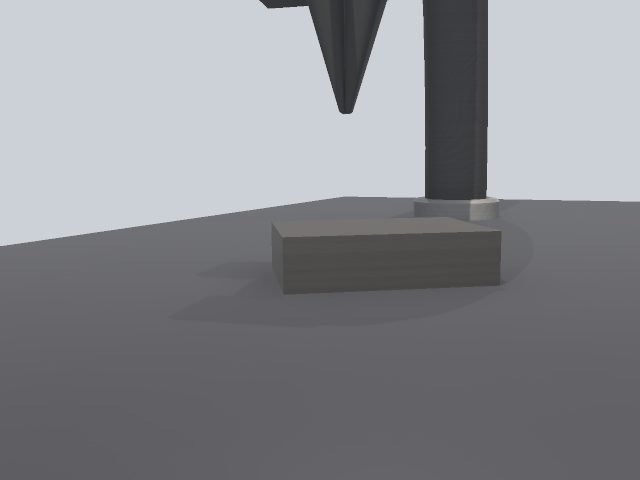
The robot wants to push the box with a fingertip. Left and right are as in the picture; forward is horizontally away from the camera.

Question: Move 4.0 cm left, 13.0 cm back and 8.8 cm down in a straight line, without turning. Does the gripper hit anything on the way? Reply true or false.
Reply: true
